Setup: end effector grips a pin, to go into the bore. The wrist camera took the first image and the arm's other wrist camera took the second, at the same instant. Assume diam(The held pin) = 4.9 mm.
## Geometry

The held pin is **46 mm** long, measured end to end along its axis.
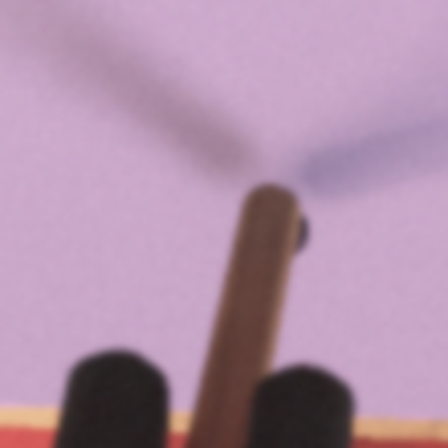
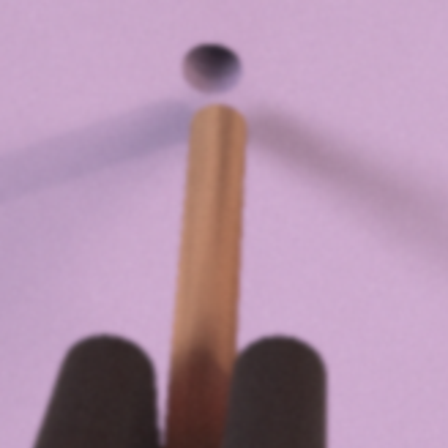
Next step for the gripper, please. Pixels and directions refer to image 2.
Shift the pin 1.1 mm left and 3.6 mm closer to the camera. Then slide it straight in.

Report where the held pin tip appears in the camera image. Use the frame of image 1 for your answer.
(271, 211)

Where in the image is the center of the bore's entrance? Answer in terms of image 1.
(278, 231)

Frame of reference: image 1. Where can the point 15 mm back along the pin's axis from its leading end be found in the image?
(248, 319)

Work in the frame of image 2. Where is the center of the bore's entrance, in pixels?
(212, 69)

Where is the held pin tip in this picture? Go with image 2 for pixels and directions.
(218, 126)

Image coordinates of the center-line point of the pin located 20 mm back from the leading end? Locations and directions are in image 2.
(207, 293)

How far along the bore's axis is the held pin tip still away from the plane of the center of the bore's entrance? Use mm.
3.1 mm

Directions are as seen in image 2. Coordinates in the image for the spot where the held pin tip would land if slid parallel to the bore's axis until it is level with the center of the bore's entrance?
(220, 105)

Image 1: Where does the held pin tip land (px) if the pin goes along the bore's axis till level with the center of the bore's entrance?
(274, 190)
